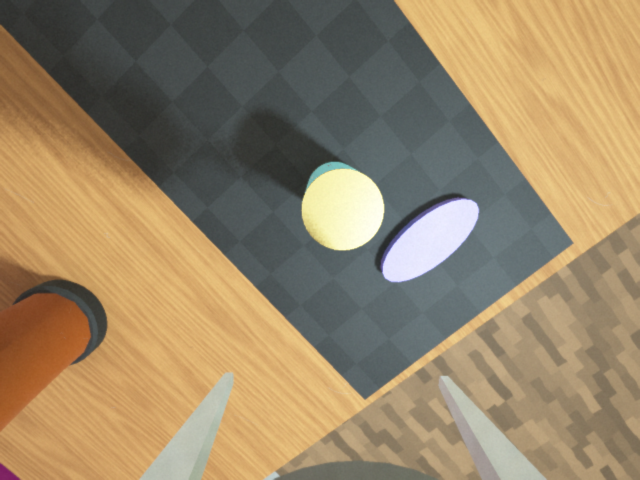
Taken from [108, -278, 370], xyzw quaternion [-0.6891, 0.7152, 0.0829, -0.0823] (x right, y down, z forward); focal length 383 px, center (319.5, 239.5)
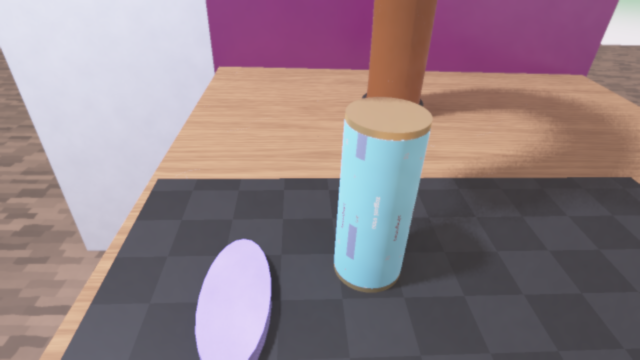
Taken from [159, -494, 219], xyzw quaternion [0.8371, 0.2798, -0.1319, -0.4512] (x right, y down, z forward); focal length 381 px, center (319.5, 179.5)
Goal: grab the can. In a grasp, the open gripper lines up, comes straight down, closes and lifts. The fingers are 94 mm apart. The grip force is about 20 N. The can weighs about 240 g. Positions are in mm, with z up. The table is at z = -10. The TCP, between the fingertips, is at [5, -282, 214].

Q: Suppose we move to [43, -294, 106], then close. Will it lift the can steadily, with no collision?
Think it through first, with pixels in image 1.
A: Open fingertips: [277, 241] and [410, 243]
Their height above the table: 116 mm
Way in: clear.
The fingers overlap it by 18 mm from their tips.
They meet a corner or a slope.
That's too steep for friction to hold.
Answer: No
